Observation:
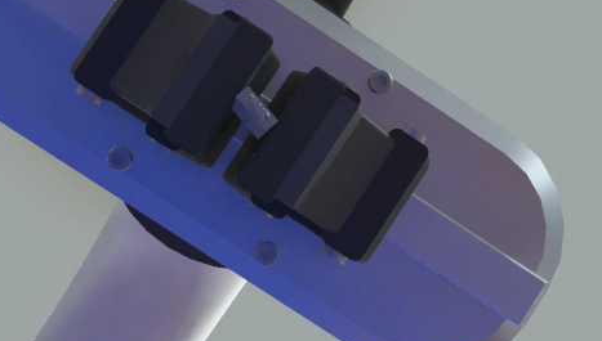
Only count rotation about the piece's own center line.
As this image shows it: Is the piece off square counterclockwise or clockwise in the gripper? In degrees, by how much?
16° clockwise
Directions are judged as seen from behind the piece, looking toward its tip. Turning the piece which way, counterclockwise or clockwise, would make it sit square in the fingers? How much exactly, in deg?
16° clockwise
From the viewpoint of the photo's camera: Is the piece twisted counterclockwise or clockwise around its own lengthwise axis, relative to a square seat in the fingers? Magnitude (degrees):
16° clockwise
